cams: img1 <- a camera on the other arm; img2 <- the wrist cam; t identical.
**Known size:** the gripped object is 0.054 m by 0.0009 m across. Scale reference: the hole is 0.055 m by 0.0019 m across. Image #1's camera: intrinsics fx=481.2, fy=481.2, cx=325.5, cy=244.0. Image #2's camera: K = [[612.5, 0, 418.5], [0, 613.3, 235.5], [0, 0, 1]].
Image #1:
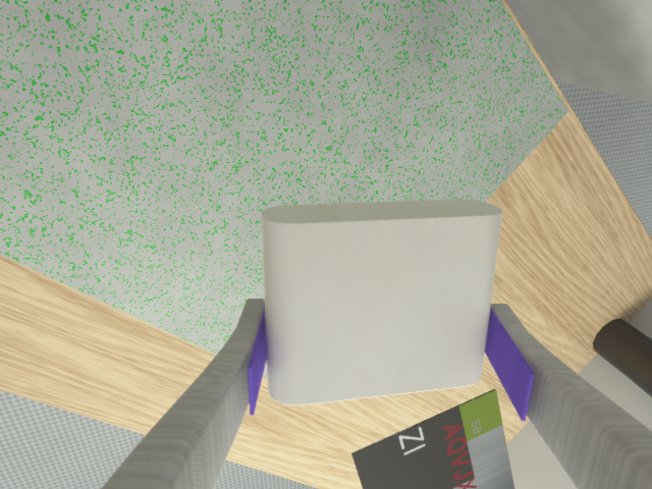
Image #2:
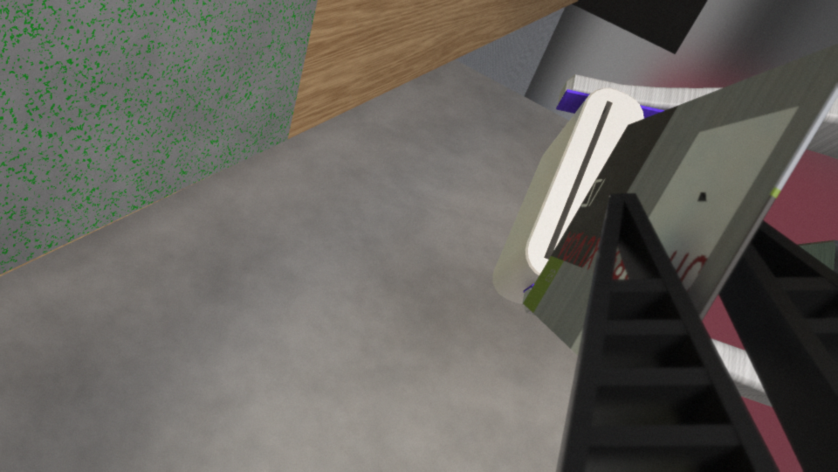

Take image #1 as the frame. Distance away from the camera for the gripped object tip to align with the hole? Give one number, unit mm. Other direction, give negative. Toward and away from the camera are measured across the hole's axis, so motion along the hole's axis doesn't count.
-8.0
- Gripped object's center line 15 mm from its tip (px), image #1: (434, 455)
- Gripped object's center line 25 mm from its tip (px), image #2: (604, 217)
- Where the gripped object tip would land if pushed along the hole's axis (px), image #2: (553, 233)
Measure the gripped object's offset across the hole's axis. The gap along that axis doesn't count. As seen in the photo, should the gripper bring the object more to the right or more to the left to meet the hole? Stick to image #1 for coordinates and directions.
It should bring it more to the left.
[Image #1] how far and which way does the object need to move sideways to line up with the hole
17.7 mm left
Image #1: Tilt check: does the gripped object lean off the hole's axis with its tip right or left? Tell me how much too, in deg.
15.5° left
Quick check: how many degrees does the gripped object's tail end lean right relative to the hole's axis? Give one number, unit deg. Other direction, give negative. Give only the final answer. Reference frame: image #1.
15.5
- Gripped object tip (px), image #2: (576, 215)
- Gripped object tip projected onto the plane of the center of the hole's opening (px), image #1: (430, 365)
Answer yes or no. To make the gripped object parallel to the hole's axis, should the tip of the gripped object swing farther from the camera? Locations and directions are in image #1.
Yes
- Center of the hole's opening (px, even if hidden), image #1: (373, 373)
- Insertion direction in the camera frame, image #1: [0.01, -0.95, -0.31]
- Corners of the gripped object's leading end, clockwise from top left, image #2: (624, 129), (627, 131), (528, 300), (525, 298)
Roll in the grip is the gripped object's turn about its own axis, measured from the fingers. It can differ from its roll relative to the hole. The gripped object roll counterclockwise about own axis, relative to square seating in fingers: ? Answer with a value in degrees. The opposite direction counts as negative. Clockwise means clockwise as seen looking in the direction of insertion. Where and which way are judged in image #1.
-30.5
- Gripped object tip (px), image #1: (425, 420)
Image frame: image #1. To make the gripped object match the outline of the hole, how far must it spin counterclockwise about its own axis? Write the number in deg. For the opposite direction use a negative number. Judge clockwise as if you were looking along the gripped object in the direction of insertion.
5.3
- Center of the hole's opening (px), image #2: (579, 177)
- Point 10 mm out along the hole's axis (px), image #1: (371, 400)
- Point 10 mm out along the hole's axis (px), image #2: (590, 166)
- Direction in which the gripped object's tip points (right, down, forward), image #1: [-0.26, -0.91, -0.31]
